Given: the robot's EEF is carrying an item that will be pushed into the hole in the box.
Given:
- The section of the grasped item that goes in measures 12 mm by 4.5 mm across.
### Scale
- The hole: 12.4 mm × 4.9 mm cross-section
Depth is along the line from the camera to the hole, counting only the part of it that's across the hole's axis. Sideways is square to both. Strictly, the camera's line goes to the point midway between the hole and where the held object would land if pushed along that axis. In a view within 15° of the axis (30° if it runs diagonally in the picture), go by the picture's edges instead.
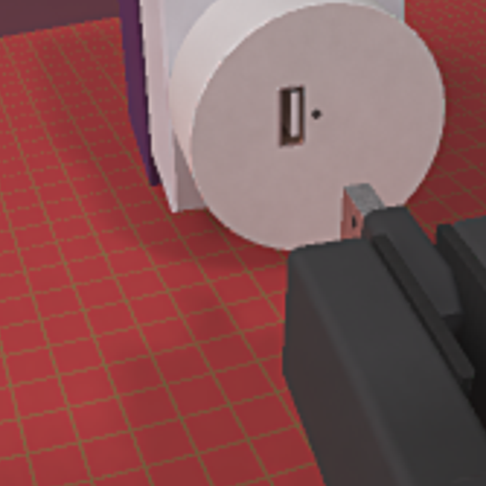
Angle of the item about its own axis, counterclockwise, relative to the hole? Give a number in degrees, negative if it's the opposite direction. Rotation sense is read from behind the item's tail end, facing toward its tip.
0

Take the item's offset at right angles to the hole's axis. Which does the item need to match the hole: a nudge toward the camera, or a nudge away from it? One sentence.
It needs a nudge away from the camera.

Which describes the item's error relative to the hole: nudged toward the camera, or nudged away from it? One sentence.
It's nudged toward the camera.

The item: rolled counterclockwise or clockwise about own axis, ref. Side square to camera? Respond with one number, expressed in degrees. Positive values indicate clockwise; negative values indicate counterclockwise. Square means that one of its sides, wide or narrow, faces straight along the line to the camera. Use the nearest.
32

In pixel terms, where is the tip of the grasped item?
[353, 216]

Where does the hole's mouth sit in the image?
[291, 116]

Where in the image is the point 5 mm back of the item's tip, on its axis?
[364, 232]

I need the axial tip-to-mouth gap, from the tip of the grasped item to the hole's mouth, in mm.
40.4

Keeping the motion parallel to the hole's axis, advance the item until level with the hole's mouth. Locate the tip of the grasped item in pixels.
[283, 112]
